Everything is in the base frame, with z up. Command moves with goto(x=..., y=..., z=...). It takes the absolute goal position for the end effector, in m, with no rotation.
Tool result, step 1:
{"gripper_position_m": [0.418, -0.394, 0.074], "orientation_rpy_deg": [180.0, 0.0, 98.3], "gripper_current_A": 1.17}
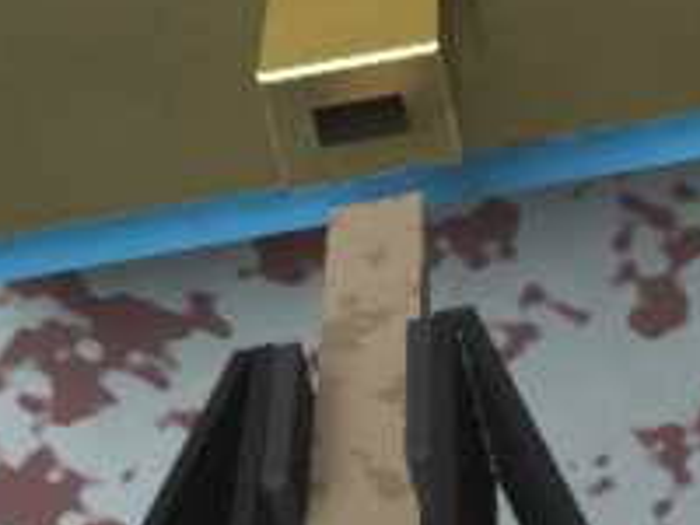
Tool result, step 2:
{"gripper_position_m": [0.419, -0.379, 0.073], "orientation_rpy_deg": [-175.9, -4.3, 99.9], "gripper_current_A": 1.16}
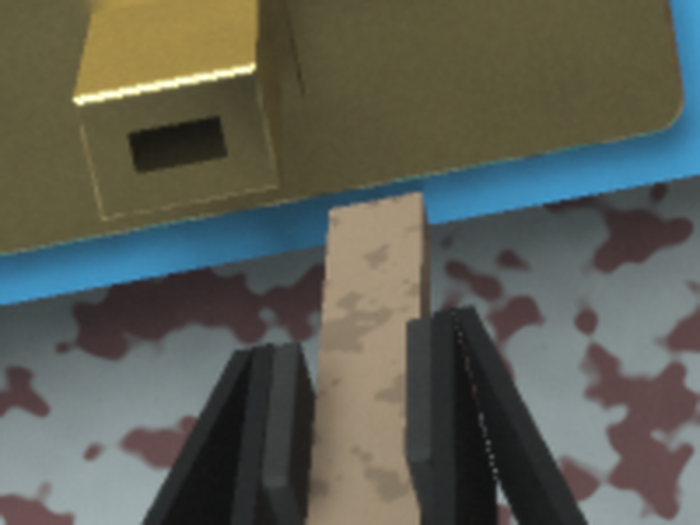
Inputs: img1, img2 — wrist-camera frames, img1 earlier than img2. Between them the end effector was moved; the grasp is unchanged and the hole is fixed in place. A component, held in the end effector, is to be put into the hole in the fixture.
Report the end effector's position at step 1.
[0.418, -0.394, 0.074]
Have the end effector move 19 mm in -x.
goto(x=0.400, y=-0.379, z=0.073)
